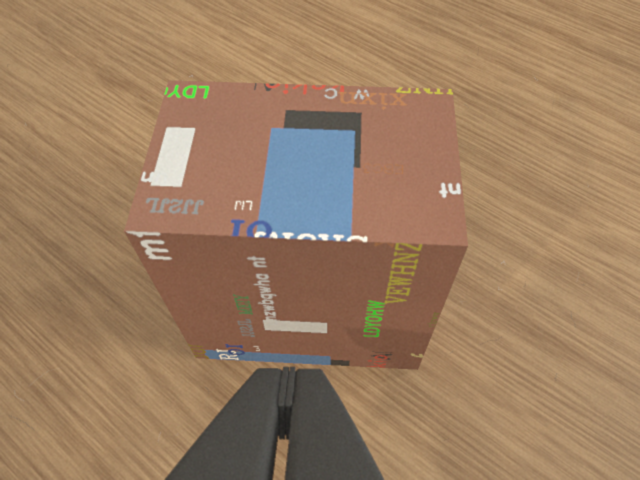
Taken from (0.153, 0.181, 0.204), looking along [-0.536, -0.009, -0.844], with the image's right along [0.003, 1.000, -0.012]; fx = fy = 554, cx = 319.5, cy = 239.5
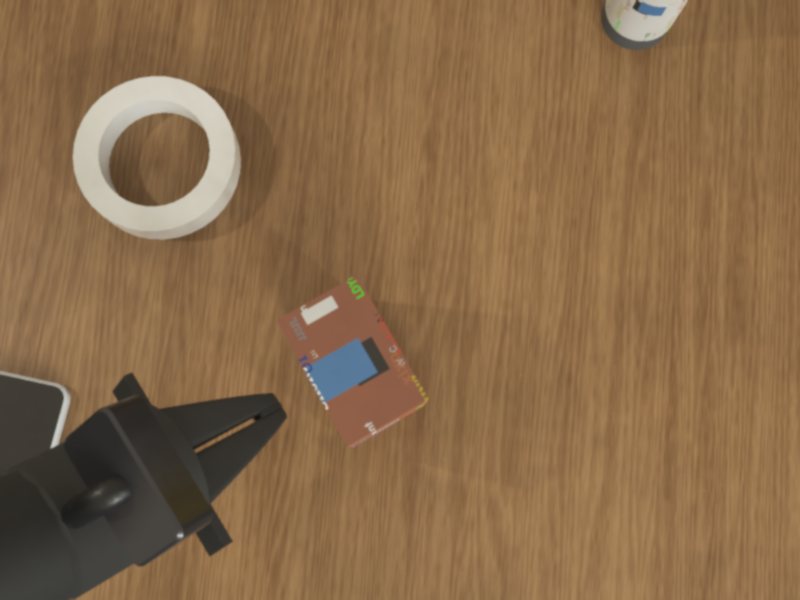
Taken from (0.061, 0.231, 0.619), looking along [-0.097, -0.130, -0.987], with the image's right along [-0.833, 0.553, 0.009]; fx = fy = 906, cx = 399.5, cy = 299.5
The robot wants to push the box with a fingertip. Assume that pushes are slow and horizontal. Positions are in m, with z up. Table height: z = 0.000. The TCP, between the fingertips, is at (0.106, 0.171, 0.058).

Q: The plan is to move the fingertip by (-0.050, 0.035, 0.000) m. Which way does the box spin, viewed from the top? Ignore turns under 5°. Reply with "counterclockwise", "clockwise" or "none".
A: counterclockwise
